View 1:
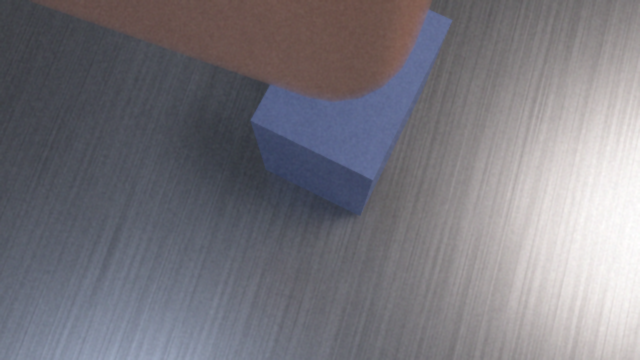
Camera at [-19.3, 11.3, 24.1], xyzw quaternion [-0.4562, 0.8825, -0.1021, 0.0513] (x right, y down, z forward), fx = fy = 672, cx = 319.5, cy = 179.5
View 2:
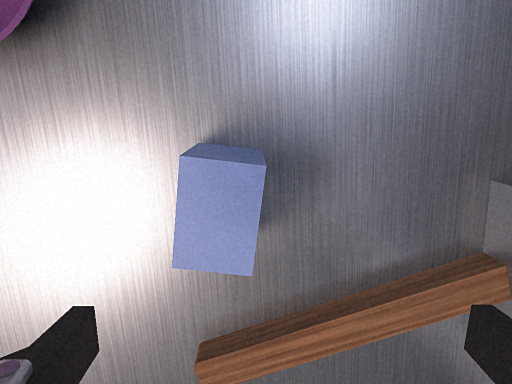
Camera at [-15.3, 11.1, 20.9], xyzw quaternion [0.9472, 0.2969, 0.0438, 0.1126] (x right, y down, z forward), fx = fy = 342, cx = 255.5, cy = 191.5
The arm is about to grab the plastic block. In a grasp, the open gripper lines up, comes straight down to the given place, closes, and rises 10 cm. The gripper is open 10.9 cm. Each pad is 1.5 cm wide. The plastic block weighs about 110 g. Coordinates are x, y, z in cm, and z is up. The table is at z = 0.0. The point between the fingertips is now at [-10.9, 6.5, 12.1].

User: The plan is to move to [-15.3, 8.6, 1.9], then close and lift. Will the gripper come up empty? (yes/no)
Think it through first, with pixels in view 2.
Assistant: Open fingertips: [125, 144] and [322, 145]
Their height above the table: 1.9 cm
Way in: clear.
The fingers overlap it by 3.9 cm from their tips.
Width at the pads: 3.9 cm
Once gripped, the pads press on it head-on.
Weight: about 110 g
Center of mass: [222, 202], 2.7 cm horizontally from the middle of where it's gripped
The pads can hold that.
Answer: no

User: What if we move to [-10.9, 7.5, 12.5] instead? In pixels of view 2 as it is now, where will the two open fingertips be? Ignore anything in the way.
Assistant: [110, 309] and [499, 307]

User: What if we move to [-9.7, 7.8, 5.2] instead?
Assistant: [194, 231] and [416, 231]

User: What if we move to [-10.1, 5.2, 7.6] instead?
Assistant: [146, 292] and [397, 292]

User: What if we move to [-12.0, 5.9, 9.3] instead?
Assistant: [96, 278] and [389, 278]
